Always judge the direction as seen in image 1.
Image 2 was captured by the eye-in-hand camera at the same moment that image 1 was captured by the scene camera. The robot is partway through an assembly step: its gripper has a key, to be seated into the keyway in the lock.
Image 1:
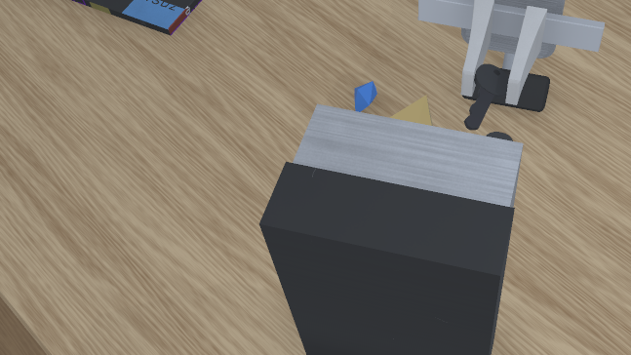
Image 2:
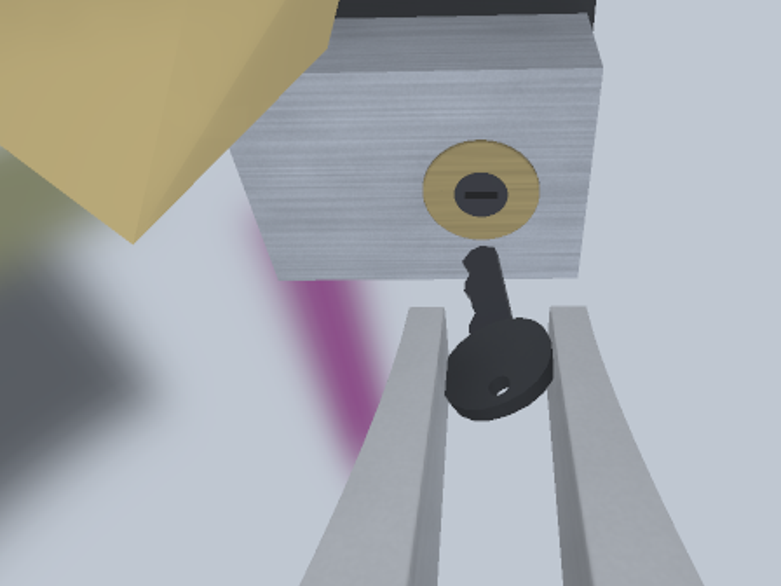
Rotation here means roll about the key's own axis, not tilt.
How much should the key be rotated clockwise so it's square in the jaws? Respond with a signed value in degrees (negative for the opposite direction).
-23
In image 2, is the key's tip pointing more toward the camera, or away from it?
away
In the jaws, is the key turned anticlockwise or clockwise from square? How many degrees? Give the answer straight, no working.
23 deg clockwise
